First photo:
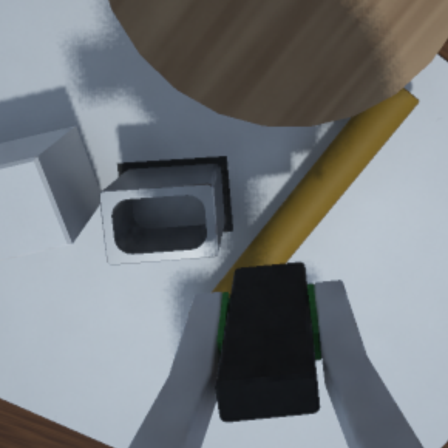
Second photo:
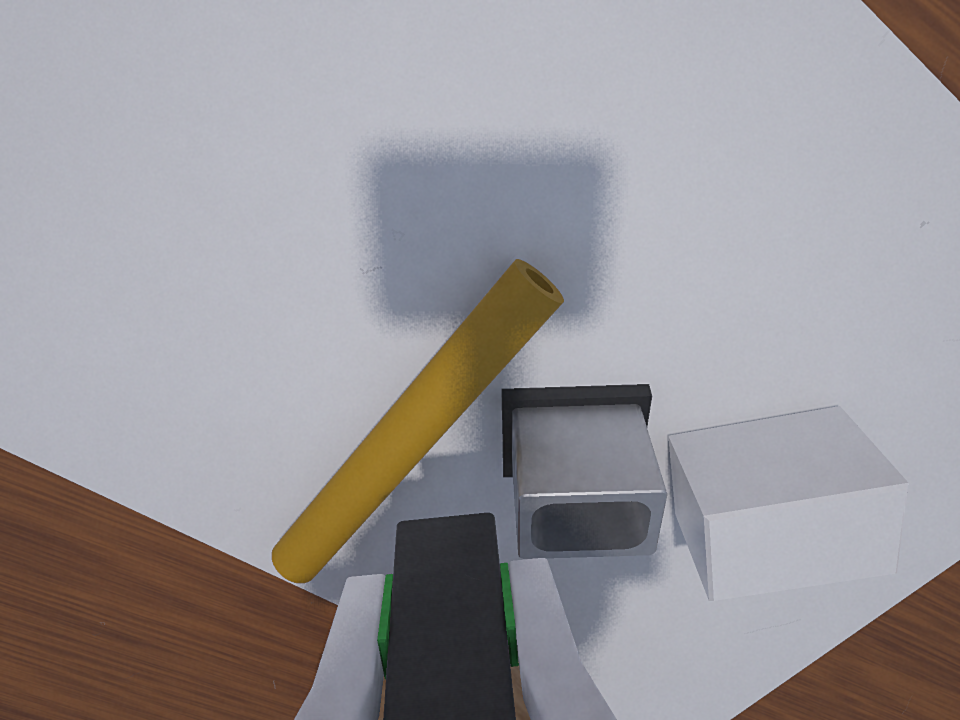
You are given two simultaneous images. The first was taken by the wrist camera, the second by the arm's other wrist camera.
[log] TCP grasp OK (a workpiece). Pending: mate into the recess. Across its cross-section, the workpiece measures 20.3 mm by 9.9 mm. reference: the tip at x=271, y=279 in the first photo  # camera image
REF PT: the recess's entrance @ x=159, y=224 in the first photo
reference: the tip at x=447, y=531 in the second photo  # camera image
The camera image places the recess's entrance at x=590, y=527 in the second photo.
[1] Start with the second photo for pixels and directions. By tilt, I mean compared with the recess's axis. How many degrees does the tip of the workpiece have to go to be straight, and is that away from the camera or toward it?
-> 5.3°, toward the camera
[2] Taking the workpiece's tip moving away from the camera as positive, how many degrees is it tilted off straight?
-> 5.3°
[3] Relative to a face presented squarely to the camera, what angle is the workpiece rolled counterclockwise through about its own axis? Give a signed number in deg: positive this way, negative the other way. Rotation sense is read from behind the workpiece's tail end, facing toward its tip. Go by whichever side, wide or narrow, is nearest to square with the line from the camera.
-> 5.2
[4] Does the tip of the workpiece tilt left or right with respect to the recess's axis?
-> Left
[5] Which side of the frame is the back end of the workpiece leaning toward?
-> Right
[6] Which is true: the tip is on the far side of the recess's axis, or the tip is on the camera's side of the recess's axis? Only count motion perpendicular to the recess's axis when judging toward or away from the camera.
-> Camera's side
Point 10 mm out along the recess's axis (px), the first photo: x=152, y=236
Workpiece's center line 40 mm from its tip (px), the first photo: x=268, y=378
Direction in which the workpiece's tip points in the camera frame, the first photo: [-0.03, -0.25, 0.97]
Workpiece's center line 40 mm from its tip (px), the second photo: x=451, y=716
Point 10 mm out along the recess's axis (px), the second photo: x=596, y=562
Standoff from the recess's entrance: 11.9 mm
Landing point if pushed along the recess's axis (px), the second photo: x=448, y=488
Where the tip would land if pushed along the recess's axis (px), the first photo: x=270, y=262
